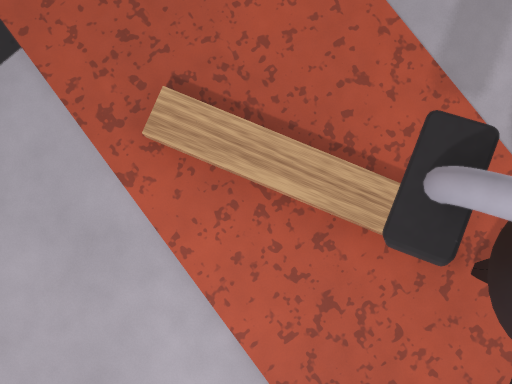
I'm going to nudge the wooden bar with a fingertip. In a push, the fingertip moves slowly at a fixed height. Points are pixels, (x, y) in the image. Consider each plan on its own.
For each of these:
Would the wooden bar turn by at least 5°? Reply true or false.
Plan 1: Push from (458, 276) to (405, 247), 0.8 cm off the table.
false
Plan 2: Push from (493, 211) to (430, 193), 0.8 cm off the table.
false
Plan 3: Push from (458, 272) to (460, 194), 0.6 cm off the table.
true
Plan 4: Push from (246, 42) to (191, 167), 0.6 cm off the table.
true
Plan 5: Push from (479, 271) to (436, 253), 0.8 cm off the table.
false
